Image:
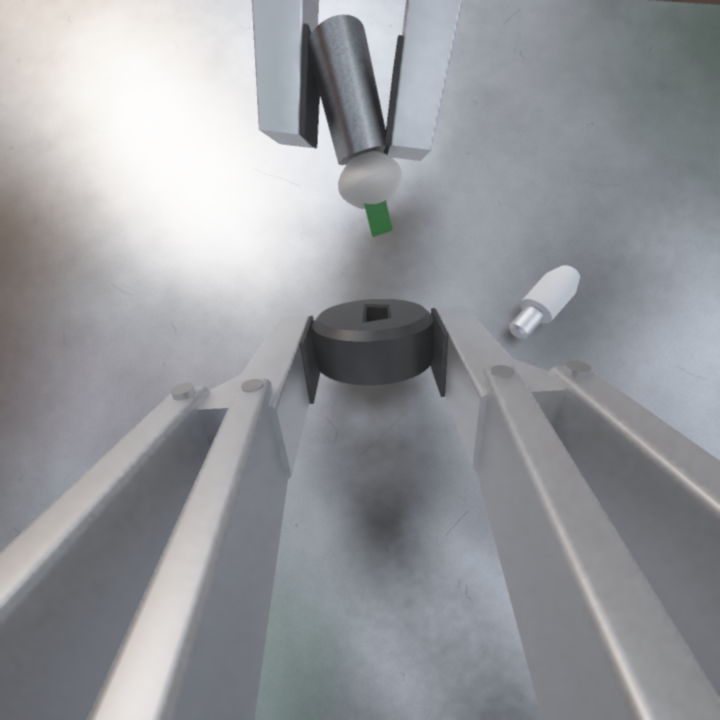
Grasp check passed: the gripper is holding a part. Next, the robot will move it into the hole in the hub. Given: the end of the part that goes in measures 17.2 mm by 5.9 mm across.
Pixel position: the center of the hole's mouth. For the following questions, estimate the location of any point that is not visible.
(376, 311)
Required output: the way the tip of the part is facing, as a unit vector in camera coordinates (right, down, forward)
[0.27, 0.87, 0.41]
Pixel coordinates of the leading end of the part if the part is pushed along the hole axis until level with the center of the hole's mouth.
(384, 312)
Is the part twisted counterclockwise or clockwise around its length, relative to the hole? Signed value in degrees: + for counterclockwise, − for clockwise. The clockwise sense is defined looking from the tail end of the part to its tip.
1
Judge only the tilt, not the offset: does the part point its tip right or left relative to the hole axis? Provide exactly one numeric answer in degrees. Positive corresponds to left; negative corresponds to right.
-12
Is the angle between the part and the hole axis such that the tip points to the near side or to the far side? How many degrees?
Far side, 1°
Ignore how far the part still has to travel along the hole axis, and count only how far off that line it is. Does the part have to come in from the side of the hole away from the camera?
No
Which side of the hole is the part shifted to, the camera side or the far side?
The camera side, 2 mm.
